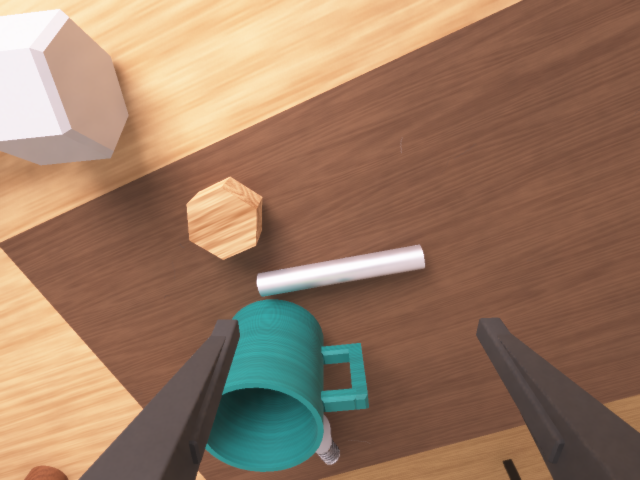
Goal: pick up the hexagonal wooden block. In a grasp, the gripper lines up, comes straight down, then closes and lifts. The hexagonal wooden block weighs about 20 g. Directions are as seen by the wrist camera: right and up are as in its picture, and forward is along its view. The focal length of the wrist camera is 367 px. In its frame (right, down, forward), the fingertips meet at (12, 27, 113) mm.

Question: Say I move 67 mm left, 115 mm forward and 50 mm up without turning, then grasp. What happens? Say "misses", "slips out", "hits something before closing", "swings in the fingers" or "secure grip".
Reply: secure grip

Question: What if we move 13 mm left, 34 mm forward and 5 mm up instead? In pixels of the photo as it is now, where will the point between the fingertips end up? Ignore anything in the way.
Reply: (315, 294)

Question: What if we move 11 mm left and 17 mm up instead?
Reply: (322, 271)
